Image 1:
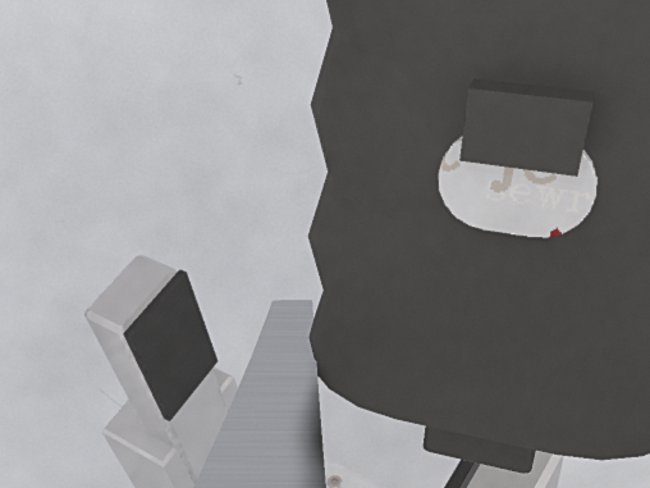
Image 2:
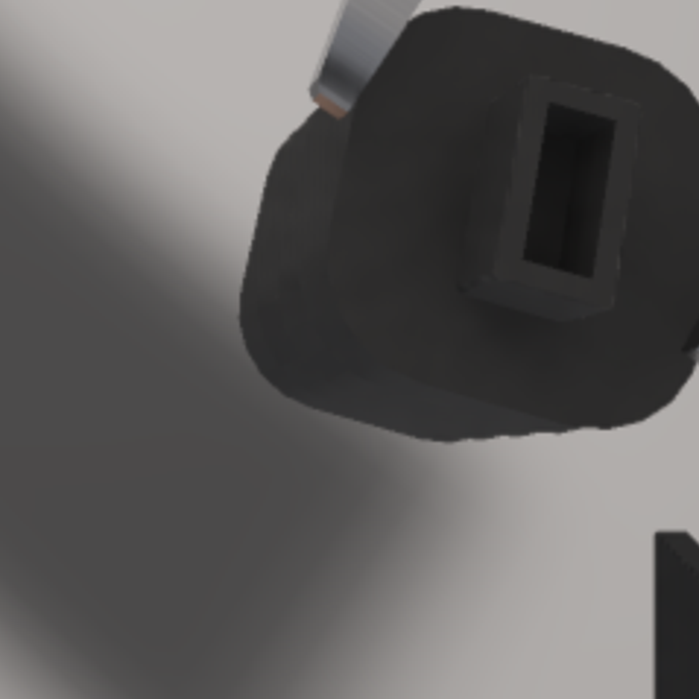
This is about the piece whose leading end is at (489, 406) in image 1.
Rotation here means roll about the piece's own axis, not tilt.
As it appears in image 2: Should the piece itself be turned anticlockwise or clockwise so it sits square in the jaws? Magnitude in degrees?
19.9 deg clockwise
